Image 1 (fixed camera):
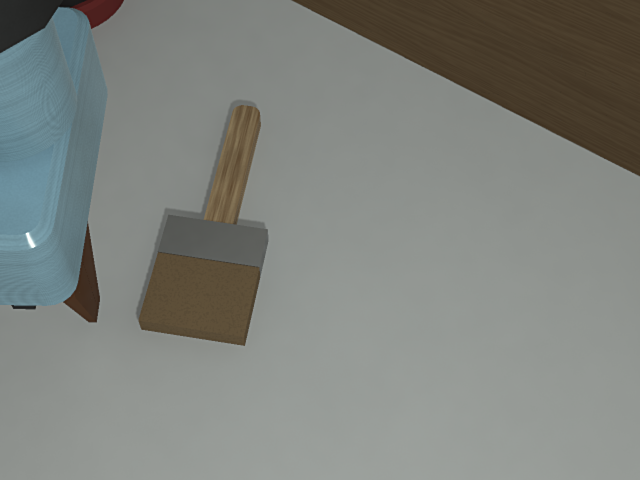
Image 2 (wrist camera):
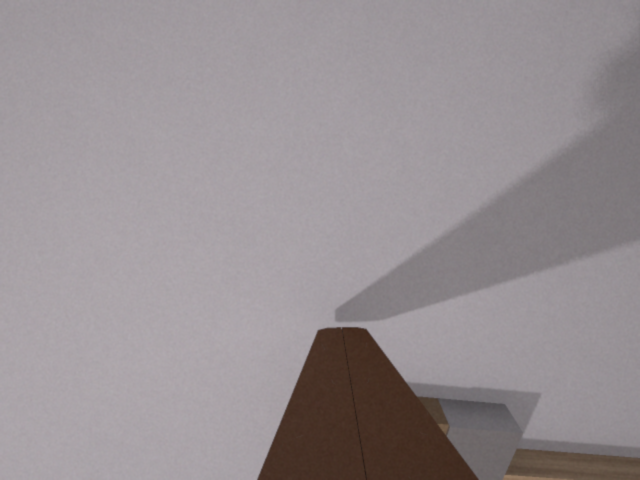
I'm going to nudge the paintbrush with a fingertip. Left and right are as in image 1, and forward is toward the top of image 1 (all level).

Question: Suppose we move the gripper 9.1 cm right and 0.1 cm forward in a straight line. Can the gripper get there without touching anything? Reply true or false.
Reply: false
